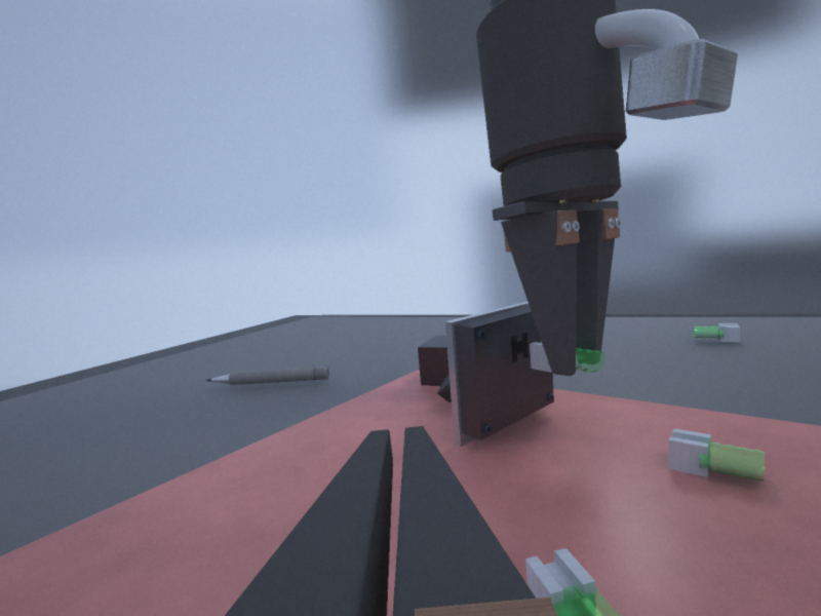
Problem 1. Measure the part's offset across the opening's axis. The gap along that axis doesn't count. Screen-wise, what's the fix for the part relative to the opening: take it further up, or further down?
Take it further up on the screen.
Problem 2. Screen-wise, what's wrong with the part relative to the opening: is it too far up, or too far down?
It's too far down on the screen.
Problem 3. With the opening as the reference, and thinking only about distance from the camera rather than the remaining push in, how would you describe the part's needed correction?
Closer to the camera
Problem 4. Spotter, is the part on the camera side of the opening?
No
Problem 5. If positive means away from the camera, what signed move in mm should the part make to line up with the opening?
-4.3 mm
